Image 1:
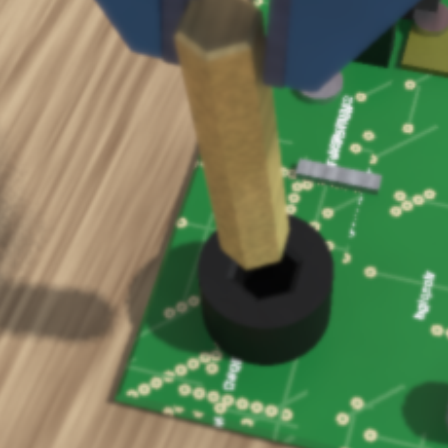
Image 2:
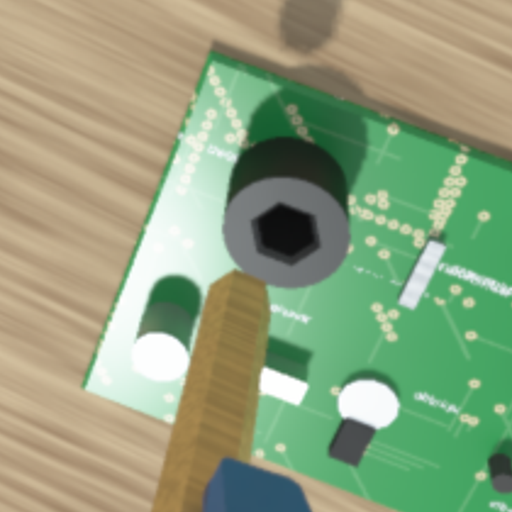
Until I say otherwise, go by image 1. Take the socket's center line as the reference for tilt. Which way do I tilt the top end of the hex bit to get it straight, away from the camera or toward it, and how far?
Away from the camera, 3 degrees
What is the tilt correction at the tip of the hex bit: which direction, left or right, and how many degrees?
Left, 4°
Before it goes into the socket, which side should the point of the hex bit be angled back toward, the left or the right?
It should be angled back toward the left.
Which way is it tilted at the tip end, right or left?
right
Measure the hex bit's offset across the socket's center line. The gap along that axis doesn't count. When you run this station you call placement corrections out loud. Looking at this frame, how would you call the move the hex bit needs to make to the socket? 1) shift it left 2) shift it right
2
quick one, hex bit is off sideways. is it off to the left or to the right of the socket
to the left
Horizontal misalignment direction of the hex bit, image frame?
left
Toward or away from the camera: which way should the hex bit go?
Away from the camera
